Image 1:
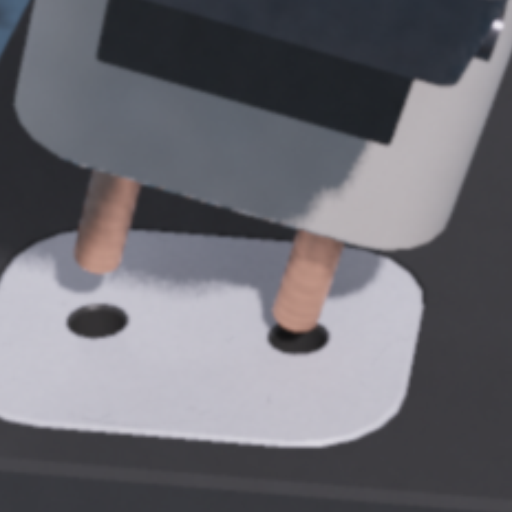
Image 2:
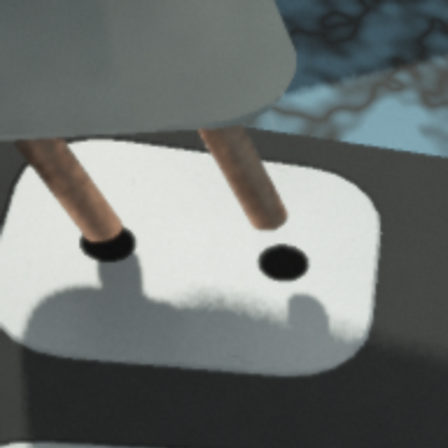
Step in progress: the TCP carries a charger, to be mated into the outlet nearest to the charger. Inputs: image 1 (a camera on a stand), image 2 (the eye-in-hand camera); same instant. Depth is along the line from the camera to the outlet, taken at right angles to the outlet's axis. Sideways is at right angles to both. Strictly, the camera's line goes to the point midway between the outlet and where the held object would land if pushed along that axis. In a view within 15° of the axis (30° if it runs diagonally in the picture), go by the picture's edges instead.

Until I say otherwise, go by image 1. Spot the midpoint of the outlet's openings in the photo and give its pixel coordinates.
(197, 328)

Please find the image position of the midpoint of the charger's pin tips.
(195, 289)

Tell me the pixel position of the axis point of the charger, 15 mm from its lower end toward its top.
(229, 171)

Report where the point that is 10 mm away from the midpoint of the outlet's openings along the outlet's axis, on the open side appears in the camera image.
(194, 239)

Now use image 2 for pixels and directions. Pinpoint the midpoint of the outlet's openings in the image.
(197, 253)

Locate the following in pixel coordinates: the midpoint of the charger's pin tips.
(188, 226)

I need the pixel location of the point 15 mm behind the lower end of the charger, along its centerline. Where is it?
(113, 108)

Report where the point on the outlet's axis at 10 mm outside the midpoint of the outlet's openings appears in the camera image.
(175, 192)

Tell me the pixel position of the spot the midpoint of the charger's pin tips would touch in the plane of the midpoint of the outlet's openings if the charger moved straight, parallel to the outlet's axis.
(198, 253)

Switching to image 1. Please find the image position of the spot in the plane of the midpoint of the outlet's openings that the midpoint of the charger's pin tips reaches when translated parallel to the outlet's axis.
(197, 328)

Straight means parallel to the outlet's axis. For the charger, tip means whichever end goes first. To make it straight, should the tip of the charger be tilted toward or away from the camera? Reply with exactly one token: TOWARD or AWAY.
TOWARD

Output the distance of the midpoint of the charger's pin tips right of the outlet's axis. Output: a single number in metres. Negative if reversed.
0.000

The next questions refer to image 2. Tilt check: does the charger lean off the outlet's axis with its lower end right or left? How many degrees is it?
11 deg right

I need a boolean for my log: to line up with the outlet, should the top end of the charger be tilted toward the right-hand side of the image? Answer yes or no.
yes

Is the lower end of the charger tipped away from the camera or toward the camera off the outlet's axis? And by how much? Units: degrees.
13 deg toward

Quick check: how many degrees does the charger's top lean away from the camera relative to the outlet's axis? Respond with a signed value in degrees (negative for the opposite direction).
13
